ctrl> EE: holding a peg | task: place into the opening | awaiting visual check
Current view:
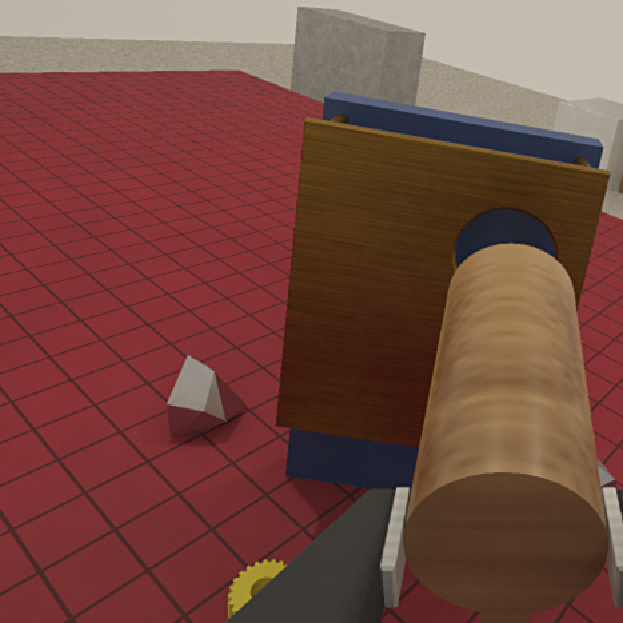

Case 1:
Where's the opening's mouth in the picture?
(505, 257)
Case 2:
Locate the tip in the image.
(511, 298)
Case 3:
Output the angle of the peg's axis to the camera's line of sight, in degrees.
34
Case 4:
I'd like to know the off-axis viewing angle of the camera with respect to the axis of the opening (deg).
25
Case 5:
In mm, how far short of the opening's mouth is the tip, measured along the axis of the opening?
45 mm
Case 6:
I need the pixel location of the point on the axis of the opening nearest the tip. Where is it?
(504, 327)
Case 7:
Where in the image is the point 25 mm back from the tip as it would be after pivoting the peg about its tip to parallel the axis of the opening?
(511, 351)
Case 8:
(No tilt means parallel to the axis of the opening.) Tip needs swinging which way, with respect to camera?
Away from the camera.
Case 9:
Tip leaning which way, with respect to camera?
Toward the camera.
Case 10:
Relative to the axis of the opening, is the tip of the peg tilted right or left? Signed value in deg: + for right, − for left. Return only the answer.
1
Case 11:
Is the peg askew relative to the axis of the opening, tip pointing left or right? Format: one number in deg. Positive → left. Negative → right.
-1
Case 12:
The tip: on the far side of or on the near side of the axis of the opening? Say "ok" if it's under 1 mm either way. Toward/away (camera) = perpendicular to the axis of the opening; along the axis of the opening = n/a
Near side
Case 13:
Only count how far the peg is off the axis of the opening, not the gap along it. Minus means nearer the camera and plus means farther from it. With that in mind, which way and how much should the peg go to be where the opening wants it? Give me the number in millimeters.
+9 mm
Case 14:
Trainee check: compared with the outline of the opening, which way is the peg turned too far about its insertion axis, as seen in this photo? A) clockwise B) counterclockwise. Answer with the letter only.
B
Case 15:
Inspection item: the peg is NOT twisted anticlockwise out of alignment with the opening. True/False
False
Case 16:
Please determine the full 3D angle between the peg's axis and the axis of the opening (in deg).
6
